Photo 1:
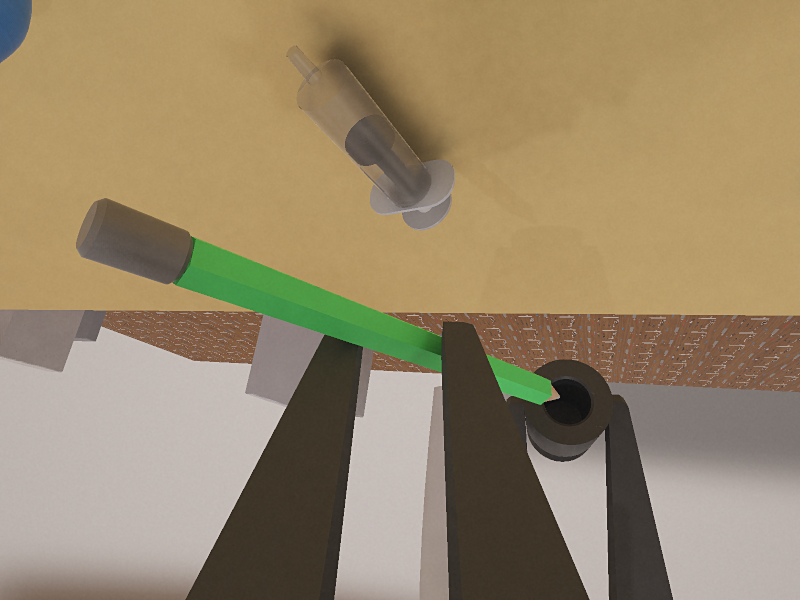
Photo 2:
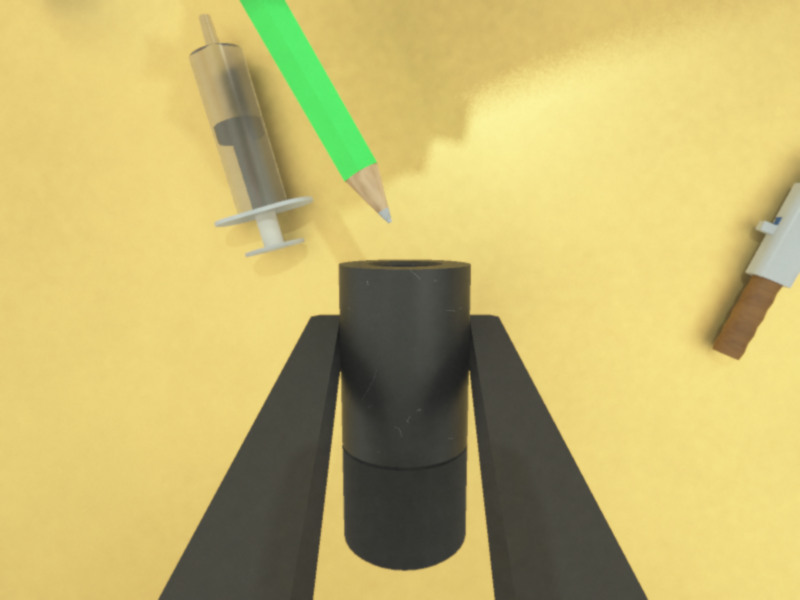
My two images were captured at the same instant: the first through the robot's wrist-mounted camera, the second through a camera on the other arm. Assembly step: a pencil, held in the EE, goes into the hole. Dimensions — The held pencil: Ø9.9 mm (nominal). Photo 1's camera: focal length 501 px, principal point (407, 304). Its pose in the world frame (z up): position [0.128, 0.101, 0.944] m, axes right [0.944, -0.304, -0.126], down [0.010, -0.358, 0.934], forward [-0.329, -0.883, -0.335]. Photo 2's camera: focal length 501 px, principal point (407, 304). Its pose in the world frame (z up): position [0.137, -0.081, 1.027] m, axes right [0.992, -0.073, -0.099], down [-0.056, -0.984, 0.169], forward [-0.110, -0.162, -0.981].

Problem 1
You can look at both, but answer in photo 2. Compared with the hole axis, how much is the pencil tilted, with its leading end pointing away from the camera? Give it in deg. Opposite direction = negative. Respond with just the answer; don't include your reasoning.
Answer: -1
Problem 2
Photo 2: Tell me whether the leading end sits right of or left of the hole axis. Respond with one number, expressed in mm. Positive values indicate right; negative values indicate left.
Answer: -3
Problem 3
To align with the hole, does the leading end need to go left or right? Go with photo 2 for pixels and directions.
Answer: right
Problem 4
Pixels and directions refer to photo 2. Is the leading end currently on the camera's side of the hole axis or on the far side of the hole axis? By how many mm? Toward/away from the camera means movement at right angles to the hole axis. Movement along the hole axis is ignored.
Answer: 0 mm
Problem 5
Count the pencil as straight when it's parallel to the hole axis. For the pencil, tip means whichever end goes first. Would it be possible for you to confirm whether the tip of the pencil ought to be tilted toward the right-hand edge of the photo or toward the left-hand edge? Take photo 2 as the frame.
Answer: It ought to be tilted toward the left-hand edge.
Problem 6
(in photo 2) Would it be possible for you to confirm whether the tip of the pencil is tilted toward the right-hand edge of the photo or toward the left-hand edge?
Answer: It is tilted toward the right-hand edge.
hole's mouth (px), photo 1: (567, 400)
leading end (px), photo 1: (558, 396)
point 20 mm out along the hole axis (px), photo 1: (570, 388)
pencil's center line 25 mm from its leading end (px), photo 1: (520, 382)
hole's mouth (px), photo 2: (404, 263)
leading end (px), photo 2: (390, 222)
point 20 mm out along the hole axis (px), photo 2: (404, 177)
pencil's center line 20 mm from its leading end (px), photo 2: (346, 145)
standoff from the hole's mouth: 10 mm
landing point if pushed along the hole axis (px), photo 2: (390, 263)
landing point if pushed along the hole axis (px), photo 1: (557, 402)
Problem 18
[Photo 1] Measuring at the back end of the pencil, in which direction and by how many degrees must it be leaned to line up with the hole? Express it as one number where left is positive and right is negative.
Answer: -30°
